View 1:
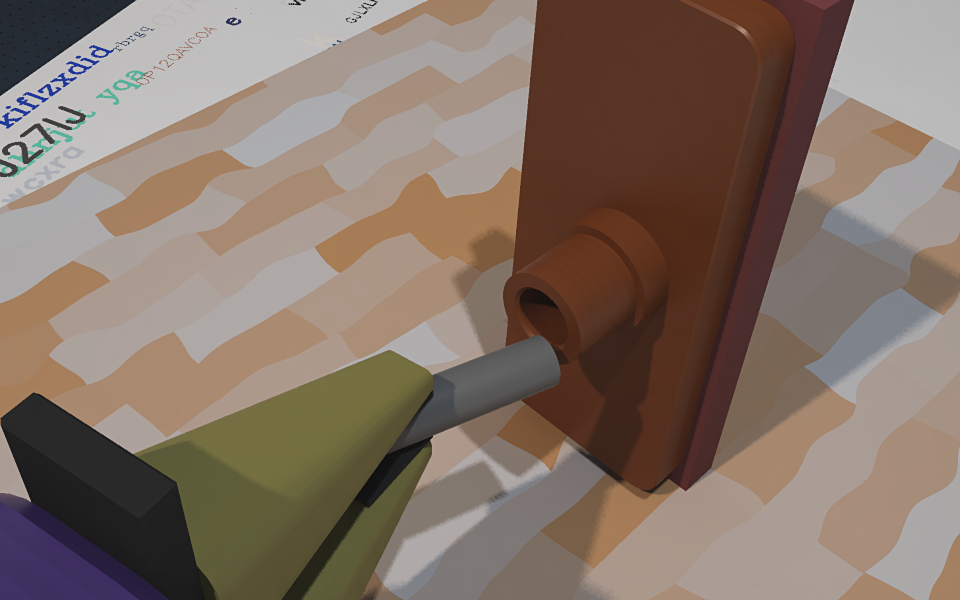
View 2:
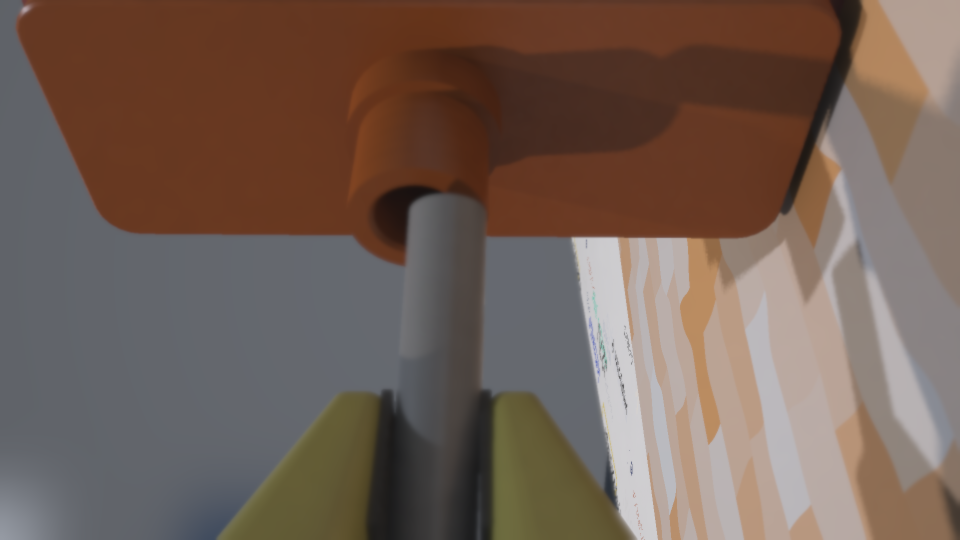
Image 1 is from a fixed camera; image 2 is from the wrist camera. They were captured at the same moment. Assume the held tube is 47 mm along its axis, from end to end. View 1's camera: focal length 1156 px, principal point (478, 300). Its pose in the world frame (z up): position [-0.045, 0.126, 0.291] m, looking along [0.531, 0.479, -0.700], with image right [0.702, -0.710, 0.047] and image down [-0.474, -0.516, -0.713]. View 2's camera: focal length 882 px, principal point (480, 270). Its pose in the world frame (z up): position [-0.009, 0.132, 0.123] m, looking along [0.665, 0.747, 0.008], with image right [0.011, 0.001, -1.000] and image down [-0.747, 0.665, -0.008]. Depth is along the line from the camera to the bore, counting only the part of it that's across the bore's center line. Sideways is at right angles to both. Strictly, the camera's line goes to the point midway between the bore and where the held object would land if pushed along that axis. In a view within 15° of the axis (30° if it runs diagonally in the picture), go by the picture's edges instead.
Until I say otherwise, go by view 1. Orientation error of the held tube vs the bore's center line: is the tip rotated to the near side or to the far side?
Near side
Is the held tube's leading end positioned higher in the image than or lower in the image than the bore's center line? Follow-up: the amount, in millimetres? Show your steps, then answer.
Tip at (545, 360), bore at (540, 319)
Gap along the axis ≈ 3.9 mm
Pushed straight in, it lands at (558, 350)
Its miss has a component of 35.8 px toward the bottom of the picture
Scale that way ≈ 5.2 px/mm
Offset = 35.8 / 5.2 = 6.9 mm
Answer: Lower, 6.9 mm
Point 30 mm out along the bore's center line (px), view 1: (427, 400)
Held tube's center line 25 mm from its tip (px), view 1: (430, 406)
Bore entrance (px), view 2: (417, 220)
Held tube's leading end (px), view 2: (448, 214)
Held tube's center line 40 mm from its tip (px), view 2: (433, 515)
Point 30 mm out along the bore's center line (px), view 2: (402, 398)
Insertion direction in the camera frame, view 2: [0.01, -0.75, 0.66]
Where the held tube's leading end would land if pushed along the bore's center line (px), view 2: (449, 194)
